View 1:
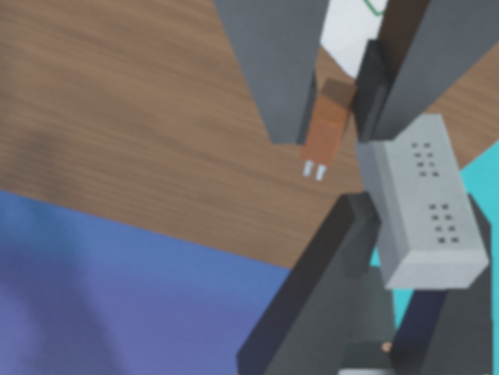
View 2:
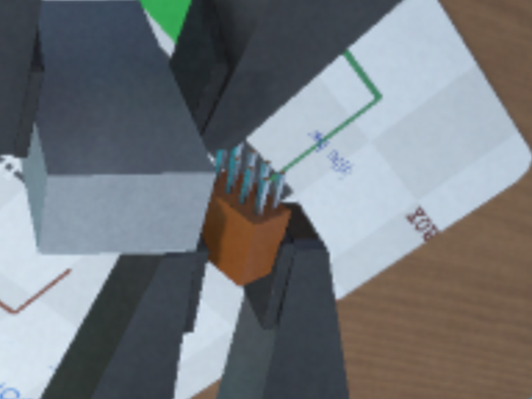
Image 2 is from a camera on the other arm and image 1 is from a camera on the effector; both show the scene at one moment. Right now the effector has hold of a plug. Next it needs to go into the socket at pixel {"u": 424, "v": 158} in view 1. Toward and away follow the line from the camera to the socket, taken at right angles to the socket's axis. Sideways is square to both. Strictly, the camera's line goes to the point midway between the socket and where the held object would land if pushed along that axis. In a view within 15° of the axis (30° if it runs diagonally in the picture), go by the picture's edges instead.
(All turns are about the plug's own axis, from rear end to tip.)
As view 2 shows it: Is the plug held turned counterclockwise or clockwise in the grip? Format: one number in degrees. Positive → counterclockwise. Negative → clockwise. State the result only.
26
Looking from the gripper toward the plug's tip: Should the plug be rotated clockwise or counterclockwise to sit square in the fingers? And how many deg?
counterclockwise, 26°
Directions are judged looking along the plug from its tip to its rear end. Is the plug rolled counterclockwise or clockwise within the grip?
counterclockwise
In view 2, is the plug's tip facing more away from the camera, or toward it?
toward
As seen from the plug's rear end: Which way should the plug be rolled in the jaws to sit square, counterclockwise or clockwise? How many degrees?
counterclockwise, 26°
